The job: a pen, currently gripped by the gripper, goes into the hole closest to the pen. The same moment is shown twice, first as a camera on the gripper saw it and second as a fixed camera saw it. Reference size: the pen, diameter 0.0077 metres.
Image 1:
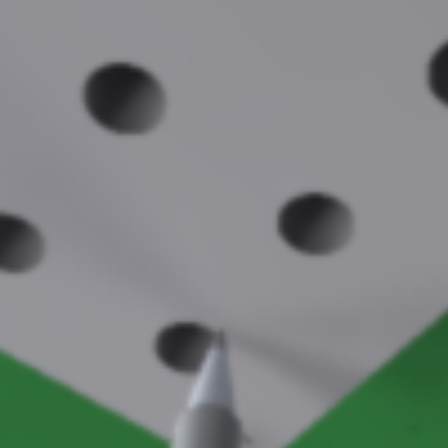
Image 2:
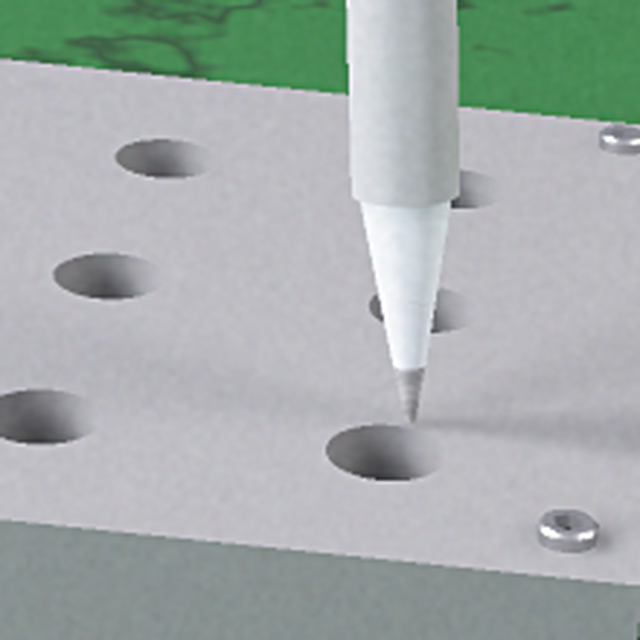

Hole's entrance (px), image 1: (189, 348)
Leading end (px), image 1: (221, 332)
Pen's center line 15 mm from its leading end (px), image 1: (211, 418)
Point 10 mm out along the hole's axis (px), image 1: (182, 416)
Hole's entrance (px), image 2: (386, 452)
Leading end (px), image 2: (410, 420)
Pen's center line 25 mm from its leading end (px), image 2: (403, 83)
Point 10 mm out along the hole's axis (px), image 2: (394, 326)
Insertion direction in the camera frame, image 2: [-0.09, 0.90, 0.43]
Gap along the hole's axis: 0.2 mm
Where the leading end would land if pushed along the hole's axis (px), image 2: (410, 423)
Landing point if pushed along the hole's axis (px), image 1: (221, 330)
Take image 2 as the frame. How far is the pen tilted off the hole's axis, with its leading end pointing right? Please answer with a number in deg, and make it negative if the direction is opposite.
5
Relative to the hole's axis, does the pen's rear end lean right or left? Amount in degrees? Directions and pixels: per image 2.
Left, 5 degrees
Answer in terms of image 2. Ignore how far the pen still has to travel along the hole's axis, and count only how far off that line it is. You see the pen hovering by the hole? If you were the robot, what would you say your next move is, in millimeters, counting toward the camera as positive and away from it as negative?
+4.8 mm
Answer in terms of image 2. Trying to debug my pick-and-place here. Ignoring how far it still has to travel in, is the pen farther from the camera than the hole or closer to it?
Farther
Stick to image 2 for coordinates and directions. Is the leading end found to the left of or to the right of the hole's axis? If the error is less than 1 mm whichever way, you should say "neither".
Right
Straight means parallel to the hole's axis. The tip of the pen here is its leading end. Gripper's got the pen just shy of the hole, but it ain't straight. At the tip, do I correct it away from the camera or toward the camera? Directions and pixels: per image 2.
Away
